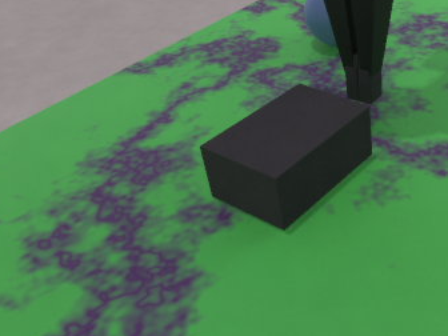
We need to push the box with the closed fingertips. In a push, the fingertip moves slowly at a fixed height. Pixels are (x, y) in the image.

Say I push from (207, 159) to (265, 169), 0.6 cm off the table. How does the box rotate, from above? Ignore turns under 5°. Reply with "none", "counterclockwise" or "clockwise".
counterclockwise
